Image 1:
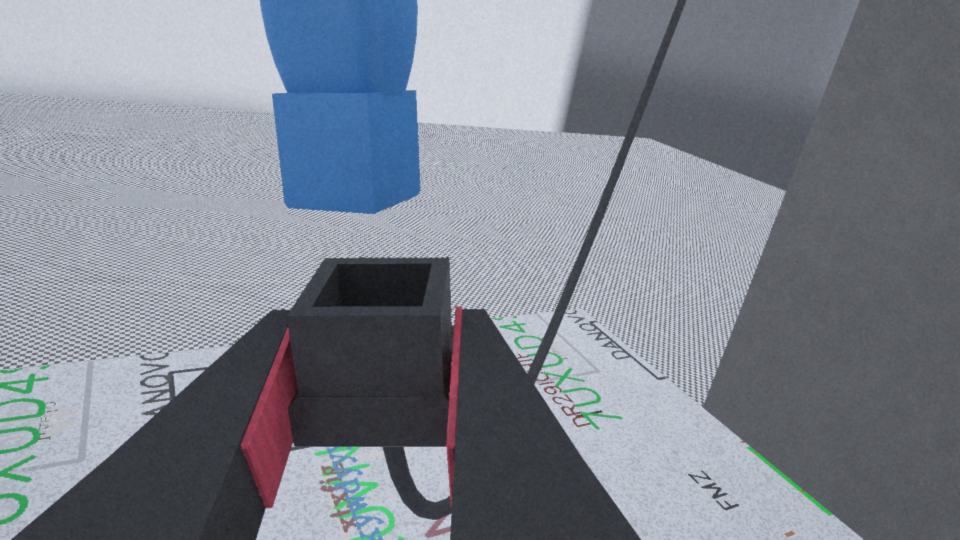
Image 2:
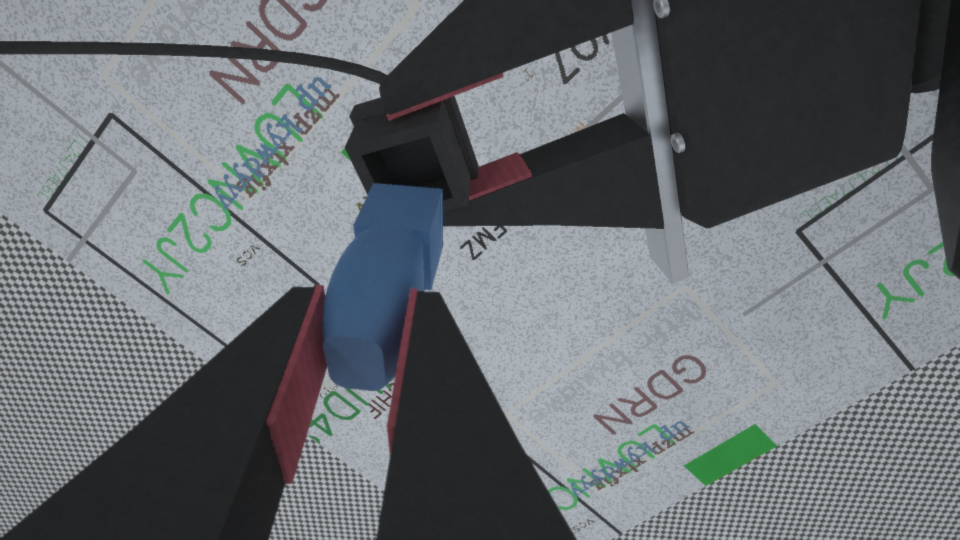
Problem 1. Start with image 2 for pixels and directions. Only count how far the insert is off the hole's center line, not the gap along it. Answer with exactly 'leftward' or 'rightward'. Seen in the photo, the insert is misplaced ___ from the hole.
rightward
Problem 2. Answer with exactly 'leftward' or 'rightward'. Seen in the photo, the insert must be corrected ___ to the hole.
leftward
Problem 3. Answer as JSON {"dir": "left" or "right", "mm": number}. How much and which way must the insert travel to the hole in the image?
{"dir": "left", "mm": 2}
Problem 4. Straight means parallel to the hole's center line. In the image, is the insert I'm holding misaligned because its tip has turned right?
Yes
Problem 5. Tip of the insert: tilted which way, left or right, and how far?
4° to the right
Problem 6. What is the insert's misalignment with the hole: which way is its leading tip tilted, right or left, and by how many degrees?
Right, 4 degrees
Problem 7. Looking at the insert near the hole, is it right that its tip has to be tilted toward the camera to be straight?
No
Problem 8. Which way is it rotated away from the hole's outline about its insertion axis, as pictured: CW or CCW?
CW
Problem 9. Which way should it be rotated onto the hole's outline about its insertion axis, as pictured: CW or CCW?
CCW
